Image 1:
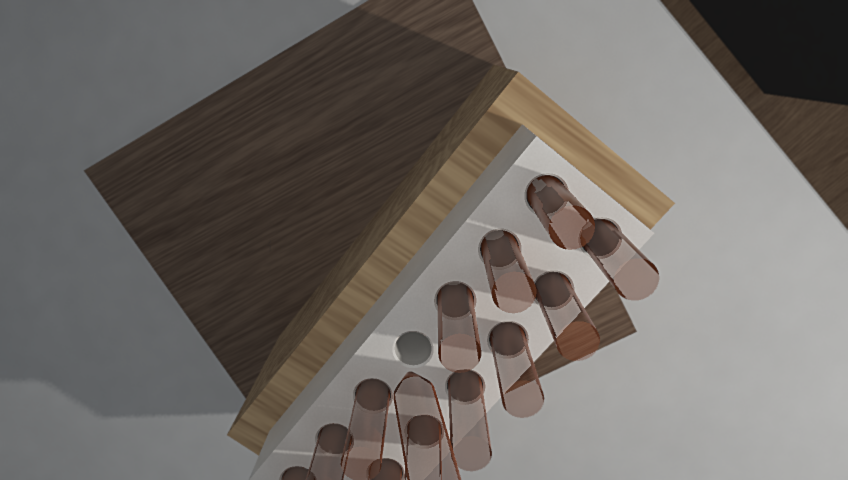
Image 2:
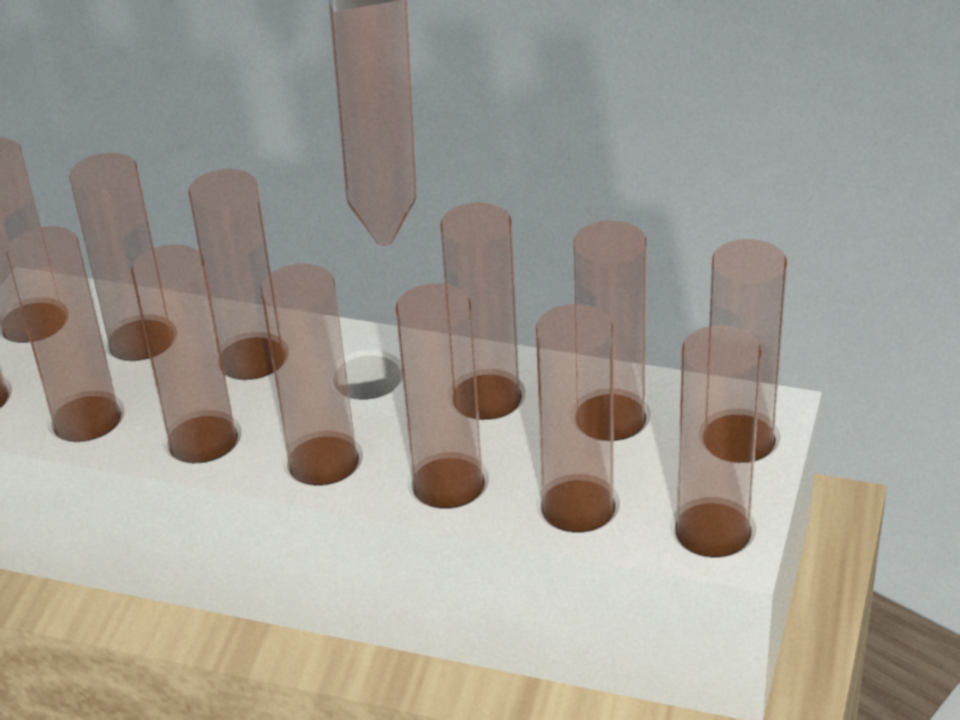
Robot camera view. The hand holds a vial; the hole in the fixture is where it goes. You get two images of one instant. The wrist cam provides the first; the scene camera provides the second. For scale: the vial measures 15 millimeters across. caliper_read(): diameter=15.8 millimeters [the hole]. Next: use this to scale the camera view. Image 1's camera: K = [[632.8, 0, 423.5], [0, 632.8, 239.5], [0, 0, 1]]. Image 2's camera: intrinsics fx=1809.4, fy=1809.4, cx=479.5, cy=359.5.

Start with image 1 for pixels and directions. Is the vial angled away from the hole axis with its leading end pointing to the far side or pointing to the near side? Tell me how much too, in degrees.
Near side, 0.4°

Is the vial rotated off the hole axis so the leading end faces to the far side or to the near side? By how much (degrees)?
Near side, 0.4°

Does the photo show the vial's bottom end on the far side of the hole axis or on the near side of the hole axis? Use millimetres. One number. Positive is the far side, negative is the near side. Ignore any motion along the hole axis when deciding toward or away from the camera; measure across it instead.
-7.4

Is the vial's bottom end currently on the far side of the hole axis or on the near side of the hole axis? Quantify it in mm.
Near side, 7.4 mm

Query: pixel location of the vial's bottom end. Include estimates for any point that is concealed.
(410, 375)

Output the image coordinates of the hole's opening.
(413, 349)

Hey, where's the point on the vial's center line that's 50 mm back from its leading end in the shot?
(429, 461)

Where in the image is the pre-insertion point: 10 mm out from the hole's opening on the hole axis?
(412, 360)

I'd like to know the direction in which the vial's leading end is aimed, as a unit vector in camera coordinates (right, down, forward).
[-0.14, -0.30, 0.94]

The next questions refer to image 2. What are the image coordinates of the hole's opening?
(367, 374)

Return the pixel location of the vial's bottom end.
(384, 240)

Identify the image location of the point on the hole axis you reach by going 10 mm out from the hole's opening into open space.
(363, 340)

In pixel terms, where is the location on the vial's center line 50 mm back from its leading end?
(372, 59)

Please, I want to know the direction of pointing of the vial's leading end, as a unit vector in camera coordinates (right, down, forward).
[0.01, 0.66, 0.75]

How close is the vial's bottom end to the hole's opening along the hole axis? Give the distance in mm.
35.9 mm

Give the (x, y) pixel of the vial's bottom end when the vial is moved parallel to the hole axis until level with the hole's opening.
(397, 366)

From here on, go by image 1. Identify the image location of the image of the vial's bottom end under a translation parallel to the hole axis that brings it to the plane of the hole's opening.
(413, 333)
